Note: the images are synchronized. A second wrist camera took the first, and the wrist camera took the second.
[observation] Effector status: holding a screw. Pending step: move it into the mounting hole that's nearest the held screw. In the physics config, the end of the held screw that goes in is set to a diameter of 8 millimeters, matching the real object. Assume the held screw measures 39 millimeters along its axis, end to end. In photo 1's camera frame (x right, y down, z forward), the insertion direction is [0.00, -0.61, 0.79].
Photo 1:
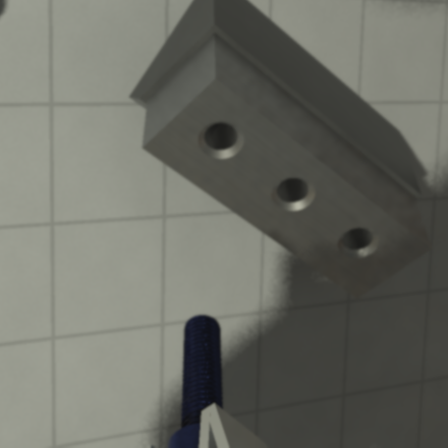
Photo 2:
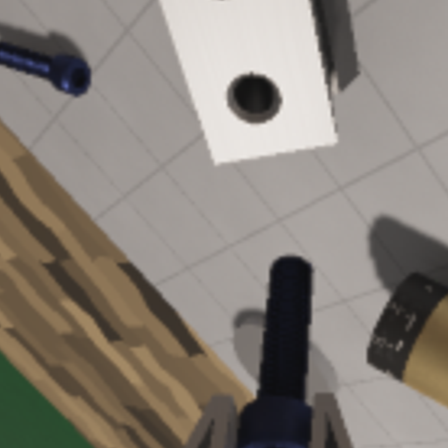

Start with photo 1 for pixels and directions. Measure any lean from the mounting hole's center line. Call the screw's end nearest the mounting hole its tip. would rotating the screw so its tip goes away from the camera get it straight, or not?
no

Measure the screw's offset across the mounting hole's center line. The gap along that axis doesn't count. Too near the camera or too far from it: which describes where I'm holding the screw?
Too far from it.

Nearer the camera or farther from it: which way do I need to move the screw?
Nearer the camera.

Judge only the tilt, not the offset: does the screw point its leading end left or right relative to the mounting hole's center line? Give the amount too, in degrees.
0 degrees

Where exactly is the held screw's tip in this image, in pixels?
(202, 327)

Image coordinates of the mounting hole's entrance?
(221, 140)

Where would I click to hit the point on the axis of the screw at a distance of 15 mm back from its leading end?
(202, 379)

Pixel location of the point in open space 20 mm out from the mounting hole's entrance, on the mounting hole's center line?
(222, 186)

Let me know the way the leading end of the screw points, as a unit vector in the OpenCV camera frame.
[0.00, -0.50, 0.86]

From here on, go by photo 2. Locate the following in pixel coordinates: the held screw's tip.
(292, 269)

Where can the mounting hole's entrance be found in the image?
(254, 99)

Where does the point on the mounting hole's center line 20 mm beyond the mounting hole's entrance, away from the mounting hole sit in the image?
(253, 148)

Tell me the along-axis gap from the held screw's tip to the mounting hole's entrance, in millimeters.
61

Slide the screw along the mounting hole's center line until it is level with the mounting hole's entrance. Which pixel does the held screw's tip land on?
(286, 92)

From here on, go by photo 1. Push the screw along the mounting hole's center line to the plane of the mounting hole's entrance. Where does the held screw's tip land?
(202, 157)

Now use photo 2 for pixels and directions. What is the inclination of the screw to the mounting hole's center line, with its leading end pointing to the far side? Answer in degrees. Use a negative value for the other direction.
-6

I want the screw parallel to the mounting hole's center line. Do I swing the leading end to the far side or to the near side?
far side
